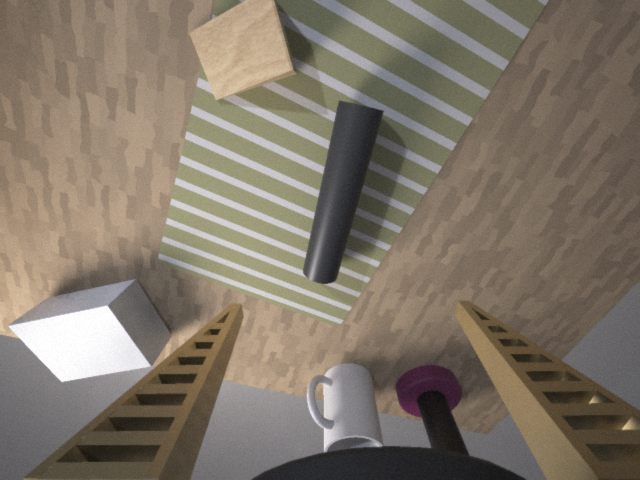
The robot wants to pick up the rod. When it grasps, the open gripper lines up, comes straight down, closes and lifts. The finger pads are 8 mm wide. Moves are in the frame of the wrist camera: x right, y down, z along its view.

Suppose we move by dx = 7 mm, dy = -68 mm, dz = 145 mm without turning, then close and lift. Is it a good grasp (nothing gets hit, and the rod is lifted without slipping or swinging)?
Yes
